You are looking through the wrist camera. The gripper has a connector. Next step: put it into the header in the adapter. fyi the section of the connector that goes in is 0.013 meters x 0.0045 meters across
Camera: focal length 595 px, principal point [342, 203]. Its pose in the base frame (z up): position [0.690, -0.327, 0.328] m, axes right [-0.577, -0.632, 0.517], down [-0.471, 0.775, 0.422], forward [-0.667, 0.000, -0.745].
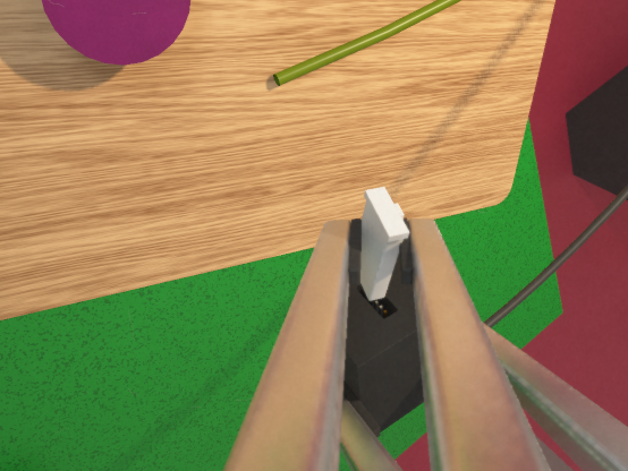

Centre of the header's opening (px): [376, 298]
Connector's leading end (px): [367, 279]
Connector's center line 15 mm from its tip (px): [377, 244]
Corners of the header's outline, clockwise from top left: [355, 287], [369, 279], [398, 310], [383, 319]
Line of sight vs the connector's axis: 37°
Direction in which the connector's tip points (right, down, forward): [-0.13, 0.67, 0.73]
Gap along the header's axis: 0.0126 m
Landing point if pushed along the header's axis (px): [368, 308]
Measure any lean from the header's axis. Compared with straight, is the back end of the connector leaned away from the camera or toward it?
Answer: Toward the camera
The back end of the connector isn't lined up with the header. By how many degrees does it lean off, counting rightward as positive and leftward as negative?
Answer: +11°
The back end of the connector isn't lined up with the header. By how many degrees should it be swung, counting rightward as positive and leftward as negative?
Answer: -11°
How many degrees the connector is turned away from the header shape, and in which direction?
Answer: 13° clockwise
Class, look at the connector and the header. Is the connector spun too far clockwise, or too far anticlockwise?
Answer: clockwise
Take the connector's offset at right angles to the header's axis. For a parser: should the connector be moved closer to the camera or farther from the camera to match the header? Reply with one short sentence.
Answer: It should be moved farther from the camera.
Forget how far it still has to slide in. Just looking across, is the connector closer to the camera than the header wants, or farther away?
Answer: closer
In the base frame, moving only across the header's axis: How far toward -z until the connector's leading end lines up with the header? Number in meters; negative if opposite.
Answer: 0.0015
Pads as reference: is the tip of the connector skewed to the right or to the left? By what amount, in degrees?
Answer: 11° left
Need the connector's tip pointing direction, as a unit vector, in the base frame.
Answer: [-0.73, 0.60, -0.33]
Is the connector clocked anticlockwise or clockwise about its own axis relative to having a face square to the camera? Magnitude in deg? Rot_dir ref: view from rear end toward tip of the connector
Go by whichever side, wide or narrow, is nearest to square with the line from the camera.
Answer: 35° anticlockwise
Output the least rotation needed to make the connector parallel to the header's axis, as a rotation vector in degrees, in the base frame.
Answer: [4, 8, 7]
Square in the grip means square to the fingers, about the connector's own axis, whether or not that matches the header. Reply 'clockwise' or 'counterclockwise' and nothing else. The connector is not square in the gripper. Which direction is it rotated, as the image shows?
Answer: counterclockwise
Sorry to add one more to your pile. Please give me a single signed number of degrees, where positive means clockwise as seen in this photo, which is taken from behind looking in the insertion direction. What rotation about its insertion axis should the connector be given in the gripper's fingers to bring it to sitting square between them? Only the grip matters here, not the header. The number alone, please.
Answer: 22
